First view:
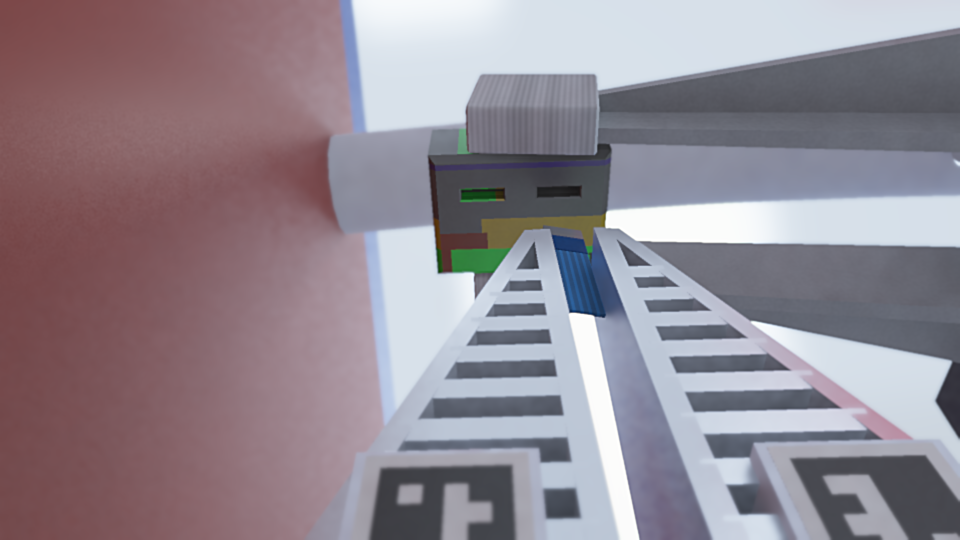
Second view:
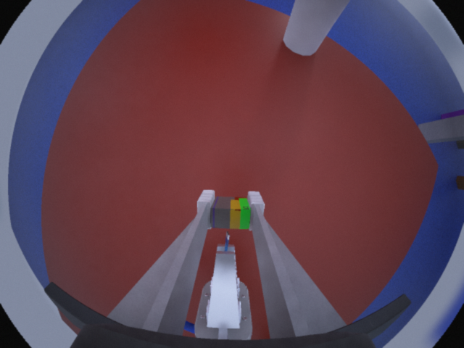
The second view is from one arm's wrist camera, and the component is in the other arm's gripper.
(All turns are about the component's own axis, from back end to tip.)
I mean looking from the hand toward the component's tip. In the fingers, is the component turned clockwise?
yes

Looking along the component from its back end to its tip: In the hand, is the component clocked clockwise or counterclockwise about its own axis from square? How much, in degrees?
clockwise, 11°

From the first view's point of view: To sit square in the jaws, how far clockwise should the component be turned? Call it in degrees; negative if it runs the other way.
-11

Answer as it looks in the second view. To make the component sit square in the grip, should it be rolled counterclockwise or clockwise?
clockwise
